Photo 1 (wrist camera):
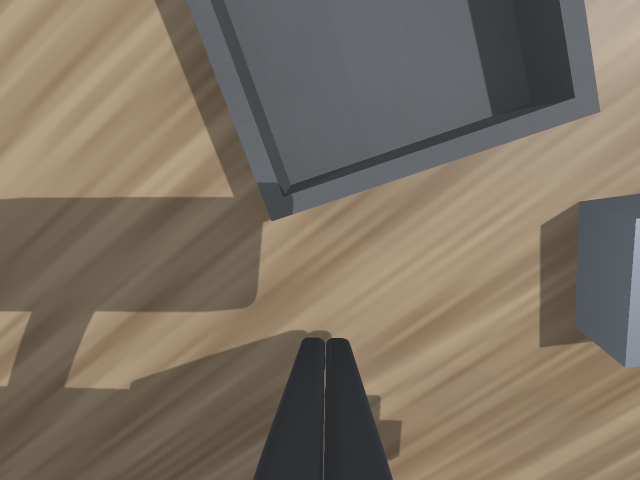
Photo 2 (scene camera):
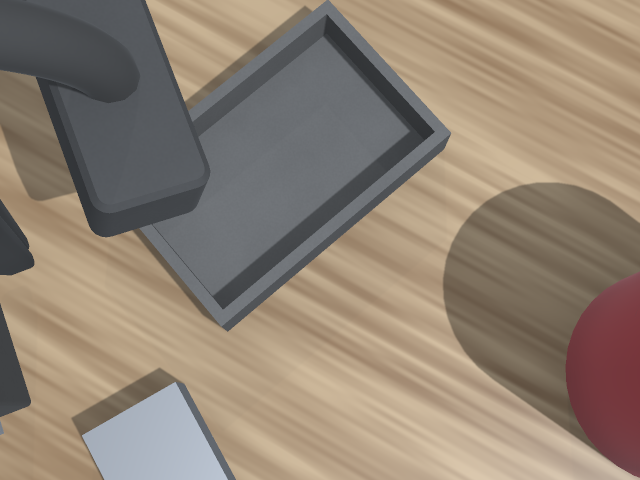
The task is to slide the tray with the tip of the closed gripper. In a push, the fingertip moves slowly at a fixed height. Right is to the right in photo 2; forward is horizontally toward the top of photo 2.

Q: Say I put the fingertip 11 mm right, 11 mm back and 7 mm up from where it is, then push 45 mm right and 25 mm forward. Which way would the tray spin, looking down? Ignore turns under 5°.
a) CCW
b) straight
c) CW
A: b
